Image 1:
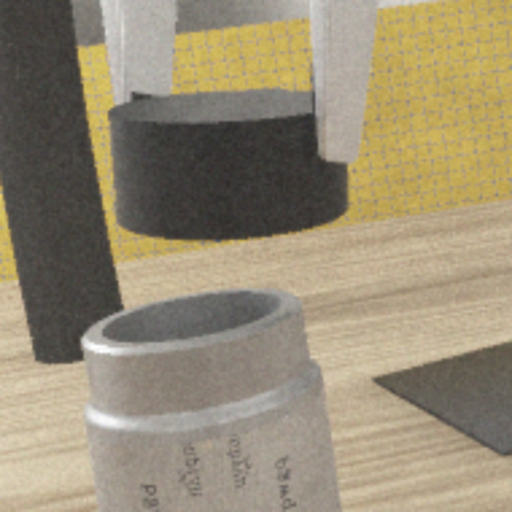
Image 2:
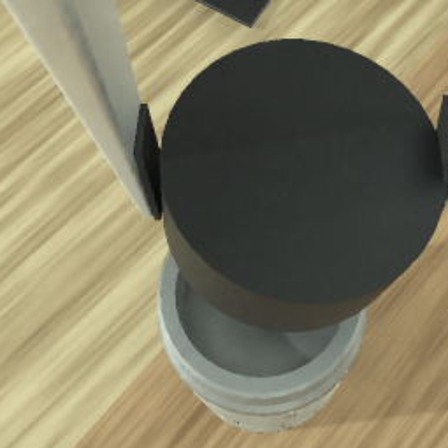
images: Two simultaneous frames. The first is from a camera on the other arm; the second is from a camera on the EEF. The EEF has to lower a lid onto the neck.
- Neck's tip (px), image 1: (192, 315)
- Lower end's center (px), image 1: (234, 211)
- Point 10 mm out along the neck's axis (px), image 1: (186, 276)
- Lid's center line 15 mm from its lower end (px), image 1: (231, 153)
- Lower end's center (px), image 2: (288, 209)
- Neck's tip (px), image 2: (261, 289)
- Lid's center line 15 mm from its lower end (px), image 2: (297, 185)
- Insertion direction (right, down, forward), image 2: [-0.04, 0.37, 0.93]
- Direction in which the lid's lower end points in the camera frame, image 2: [-0.16, 0.37, 0.92]
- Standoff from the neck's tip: 23.5 mm
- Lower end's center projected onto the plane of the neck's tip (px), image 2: (286, 240)
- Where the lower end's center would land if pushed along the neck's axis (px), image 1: (247, 301)

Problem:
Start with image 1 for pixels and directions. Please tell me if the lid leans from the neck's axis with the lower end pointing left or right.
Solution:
Left

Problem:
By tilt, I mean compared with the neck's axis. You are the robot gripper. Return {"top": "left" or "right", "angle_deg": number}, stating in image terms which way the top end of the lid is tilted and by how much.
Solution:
{"top": "right", "angle_deg": 5}

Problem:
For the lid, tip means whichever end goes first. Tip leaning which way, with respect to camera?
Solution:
Away from the camera.

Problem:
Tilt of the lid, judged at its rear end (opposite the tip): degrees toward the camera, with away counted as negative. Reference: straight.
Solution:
5°

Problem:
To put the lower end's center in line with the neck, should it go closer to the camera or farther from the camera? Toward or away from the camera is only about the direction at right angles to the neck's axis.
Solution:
Closer

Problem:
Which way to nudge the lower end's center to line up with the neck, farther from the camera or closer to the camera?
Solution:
Closer

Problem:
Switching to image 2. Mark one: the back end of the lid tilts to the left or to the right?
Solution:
right

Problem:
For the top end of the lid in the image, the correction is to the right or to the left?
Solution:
left
